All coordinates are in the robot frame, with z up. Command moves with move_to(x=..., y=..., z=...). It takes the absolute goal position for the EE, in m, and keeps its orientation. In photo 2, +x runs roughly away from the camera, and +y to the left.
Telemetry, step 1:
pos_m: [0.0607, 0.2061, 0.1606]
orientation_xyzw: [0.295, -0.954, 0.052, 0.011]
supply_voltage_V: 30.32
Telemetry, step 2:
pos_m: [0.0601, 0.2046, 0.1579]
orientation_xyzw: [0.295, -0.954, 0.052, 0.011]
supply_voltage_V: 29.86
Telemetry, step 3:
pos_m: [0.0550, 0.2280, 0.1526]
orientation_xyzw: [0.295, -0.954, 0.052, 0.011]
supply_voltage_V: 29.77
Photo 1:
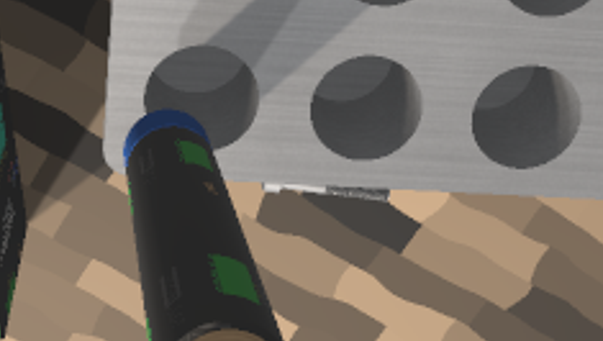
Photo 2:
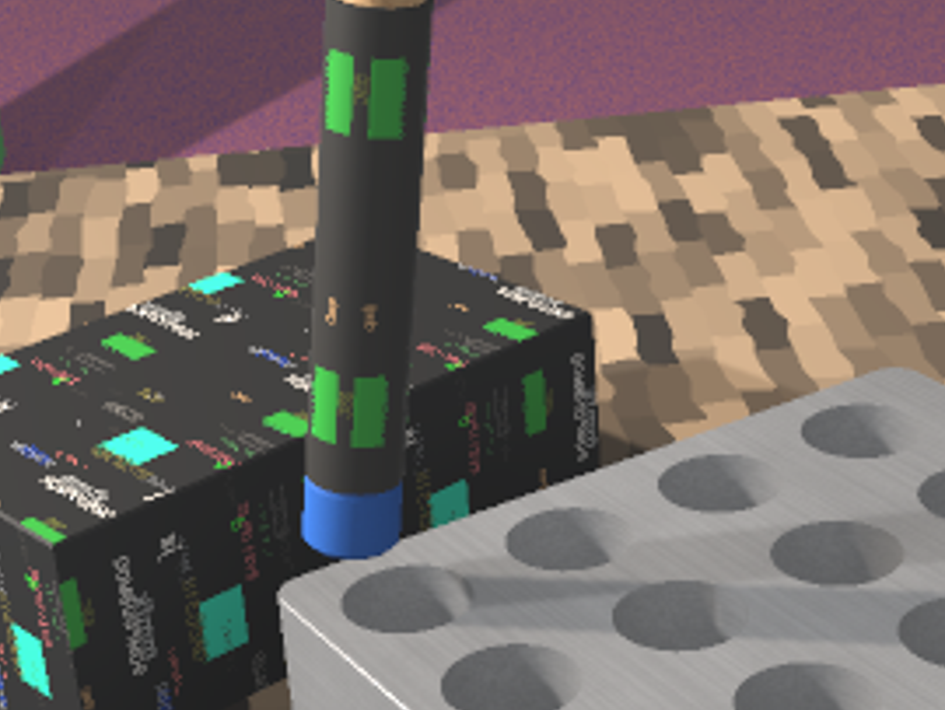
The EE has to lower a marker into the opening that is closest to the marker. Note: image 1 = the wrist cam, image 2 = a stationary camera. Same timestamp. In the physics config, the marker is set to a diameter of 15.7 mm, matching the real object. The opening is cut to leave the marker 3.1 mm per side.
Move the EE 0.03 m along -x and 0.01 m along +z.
move_to(x=0.0250, y=0.2280, z=0.1626)
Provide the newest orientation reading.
[0.295, -0.954, 0.052, 0.011]
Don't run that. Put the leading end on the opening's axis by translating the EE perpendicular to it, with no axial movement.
move_to(x=0.0521, y=0.2198, z=0.1526)
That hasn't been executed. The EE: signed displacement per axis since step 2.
[-0.0051, 0.0234, -0.0053]
